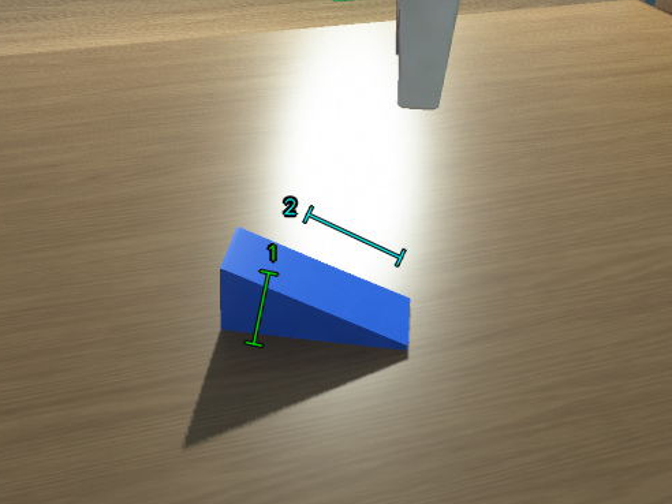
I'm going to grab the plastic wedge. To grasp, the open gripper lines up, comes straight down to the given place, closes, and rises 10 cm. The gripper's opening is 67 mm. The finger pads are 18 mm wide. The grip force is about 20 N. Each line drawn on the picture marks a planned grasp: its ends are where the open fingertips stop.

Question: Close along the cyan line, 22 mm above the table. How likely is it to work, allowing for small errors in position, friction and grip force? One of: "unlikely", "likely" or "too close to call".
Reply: unlikely
